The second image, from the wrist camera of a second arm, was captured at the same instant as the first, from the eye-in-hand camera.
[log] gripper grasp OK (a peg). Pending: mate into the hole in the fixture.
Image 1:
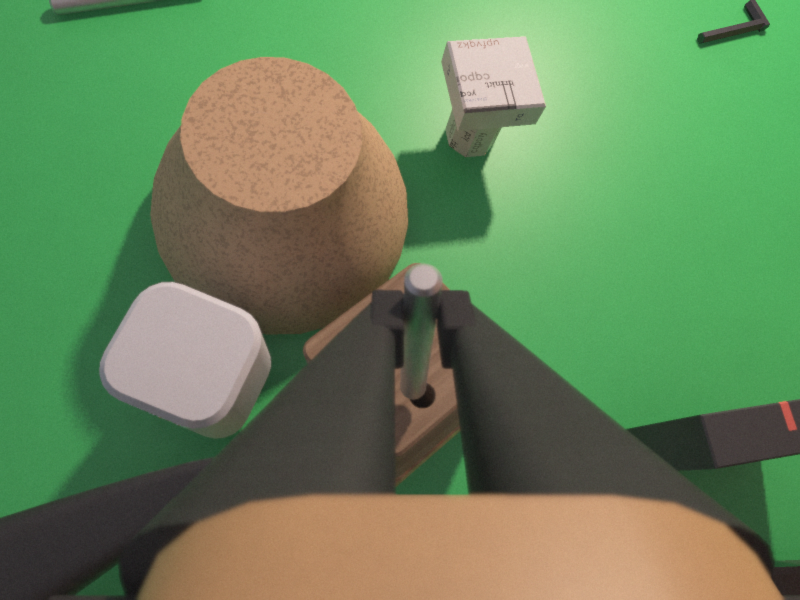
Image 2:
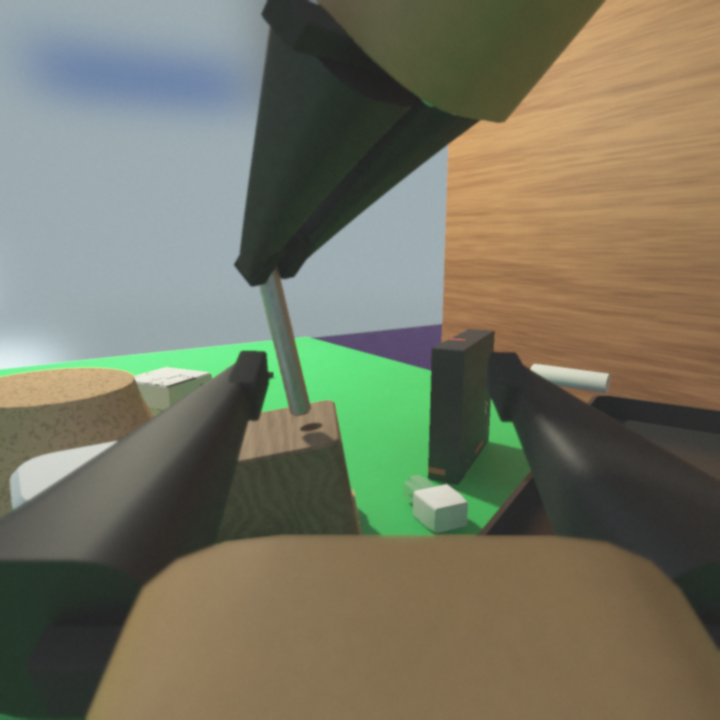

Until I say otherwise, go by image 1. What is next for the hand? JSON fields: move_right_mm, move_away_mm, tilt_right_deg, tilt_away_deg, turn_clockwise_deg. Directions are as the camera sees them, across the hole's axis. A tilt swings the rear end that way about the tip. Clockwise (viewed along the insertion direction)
{"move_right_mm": 3.3, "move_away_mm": 0.0, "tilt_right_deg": 1, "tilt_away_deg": -3, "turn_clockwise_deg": 0}
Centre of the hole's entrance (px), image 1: (422,395)
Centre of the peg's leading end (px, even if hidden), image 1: (412,388)
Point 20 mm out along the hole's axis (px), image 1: (425,376)
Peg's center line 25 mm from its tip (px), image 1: (415,357)
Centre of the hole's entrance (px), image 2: (311,426)
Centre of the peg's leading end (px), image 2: (301,413)
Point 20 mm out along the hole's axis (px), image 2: (301,375)
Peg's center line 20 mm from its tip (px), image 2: (288,361)
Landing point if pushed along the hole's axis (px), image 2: (304,430)
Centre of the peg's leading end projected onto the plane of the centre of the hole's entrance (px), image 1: (412,393)
